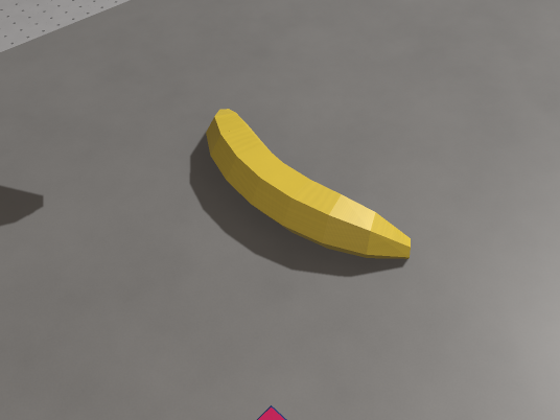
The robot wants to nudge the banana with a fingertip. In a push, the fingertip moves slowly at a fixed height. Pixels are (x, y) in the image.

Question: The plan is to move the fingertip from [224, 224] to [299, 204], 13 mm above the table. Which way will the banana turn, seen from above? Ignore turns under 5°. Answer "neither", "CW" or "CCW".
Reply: CCW

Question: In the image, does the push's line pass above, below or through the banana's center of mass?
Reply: Below it

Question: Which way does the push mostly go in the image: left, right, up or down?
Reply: right
